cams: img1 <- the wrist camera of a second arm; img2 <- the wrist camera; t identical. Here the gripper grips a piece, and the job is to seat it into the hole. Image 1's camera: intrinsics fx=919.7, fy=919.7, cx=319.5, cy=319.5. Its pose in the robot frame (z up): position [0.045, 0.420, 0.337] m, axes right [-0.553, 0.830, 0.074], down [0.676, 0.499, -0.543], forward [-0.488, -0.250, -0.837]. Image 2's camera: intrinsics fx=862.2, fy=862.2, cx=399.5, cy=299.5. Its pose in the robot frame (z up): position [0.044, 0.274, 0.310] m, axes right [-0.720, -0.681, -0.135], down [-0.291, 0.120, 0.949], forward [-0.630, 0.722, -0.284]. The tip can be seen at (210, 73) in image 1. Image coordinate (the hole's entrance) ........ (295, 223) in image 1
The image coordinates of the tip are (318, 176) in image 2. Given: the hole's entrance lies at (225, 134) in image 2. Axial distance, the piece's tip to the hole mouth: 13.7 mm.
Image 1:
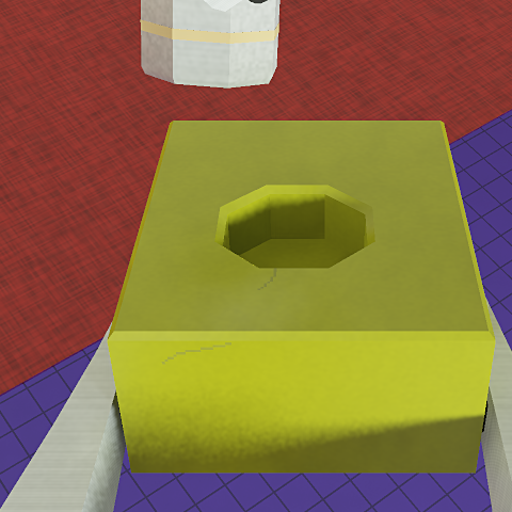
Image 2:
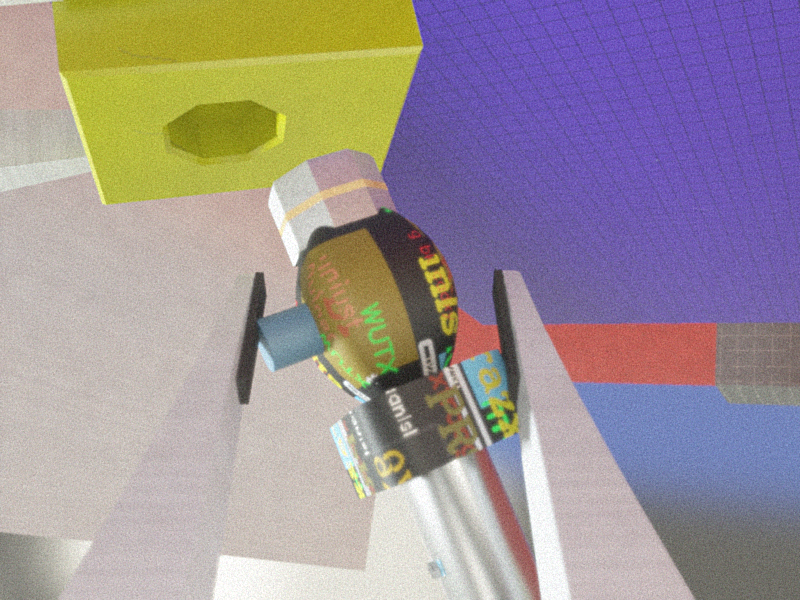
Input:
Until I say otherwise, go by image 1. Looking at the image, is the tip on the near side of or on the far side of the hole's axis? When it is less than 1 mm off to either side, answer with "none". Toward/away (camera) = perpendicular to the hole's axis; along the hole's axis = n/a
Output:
Far side
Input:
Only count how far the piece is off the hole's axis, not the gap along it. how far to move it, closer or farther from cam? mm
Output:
closer, 12 mm
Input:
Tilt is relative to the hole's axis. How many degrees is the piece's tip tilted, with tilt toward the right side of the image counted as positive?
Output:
-5°
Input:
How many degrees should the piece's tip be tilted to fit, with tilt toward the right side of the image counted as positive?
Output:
5°
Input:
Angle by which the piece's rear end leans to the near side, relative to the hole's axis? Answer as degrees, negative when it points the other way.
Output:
-12
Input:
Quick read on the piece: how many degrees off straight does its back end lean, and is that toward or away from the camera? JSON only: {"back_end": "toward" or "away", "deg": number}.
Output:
{"back_end": "away", "deg": 12}
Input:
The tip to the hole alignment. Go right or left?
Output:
Right
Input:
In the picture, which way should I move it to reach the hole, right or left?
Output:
right
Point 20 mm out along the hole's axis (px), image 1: (292, 59)
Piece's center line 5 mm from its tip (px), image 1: (211, 29)
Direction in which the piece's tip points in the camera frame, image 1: [-0.07, 0.90, 0.43]
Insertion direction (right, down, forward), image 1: [0.00, 0.79, 0.61]
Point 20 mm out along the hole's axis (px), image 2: (245, 254)
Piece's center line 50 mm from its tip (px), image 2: (461, 512)
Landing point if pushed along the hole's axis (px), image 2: (302, 92)
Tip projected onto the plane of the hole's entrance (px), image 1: (218, 176)
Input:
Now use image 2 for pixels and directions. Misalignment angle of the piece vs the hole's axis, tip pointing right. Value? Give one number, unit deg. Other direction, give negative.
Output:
-12
